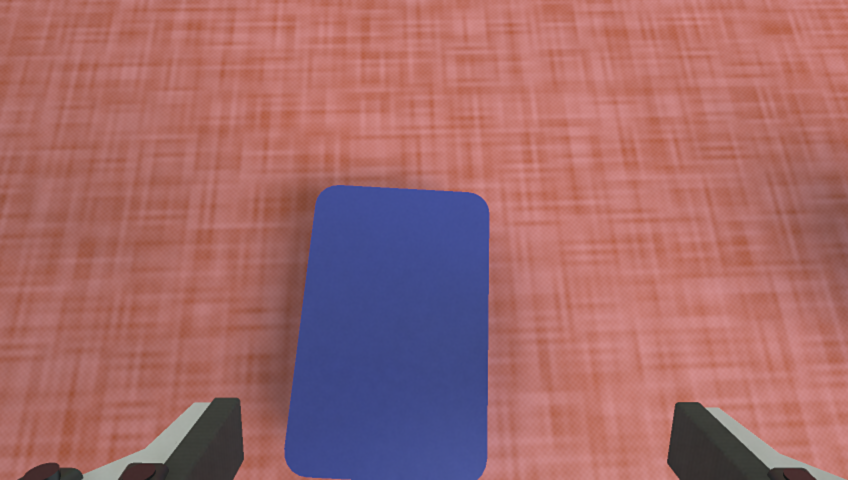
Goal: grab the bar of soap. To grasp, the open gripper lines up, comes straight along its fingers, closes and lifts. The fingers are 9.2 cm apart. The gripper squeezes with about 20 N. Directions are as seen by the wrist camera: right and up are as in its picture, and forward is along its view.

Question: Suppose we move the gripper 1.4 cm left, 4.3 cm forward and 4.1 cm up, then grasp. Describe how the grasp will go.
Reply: The fingers miss it, and close on air.

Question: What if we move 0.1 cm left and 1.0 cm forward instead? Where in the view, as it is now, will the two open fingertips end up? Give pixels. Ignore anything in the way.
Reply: [255, 412] and [645, 416]

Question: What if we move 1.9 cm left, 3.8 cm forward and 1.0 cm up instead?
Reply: [226, 344] and [540, 347]

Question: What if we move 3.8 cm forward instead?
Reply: [291, 378] and [604, 381]

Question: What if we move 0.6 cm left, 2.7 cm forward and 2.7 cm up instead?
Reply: [257, 291] and [596, 295]

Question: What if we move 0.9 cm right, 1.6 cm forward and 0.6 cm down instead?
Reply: [301, 427] and [671, 431]

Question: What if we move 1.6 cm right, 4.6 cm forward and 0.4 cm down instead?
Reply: [351, 383] and [648, 387]
